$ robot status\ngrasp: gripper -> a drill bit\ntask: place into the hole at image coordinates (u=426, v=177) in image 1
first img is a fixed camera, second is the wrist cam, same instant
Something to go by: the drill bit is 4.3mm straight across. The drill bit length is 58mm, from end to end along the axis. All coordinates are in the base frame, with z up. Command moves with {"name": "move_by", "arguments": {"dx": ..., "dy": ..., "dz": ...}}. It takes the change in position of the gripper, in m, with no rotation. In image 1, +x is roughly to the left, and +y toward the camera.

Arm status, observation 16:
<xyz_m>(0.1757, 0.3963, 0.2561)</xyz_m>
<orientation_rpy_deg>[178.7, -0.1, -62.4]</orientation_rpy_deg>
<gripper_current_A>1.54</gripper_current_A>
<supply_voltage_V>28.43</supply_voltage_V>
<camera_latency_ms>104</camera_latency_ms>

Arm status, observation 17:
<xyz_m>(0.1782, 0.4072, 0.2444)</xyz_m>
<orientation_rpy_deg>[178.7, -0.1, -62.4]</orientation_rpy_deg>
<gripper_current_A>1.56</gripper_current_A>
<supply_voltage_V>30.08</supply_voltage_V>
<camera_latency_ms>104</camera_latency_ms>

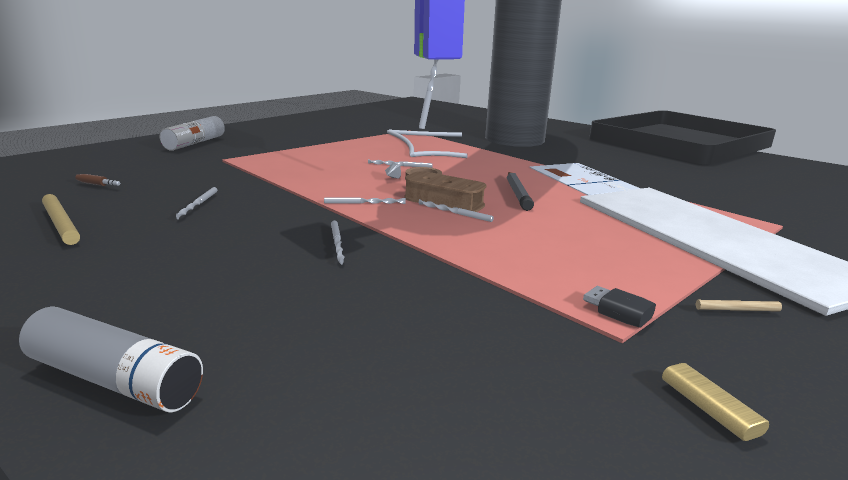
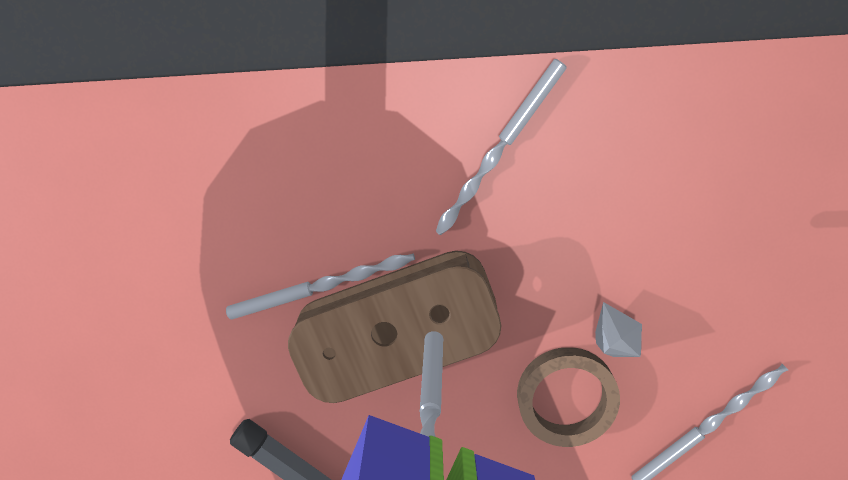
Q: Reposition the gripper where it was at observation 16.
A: {"name": "move_by", "arguments": {"dx": -0.0025, "dy": -0.0109, "dz": 0.0117}}
